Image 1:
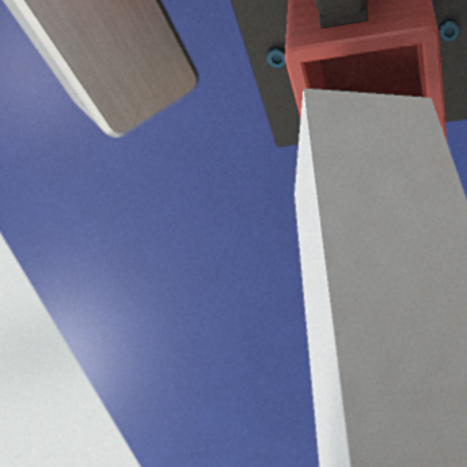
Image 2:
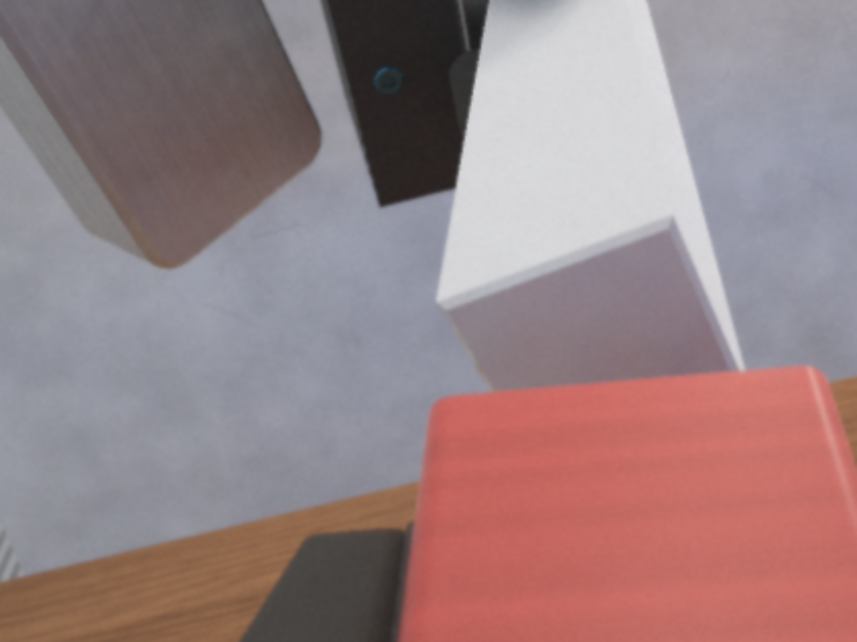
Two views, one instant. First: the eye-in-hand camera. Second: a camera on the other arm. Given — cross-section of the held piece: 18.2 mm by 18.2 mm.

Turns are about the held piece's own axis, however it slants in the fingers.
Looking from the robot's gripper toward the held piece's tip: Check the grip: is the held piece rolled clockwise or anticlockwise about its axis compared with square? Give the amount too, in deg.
17° clockwise
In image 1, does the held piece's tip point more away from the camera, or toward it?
Away
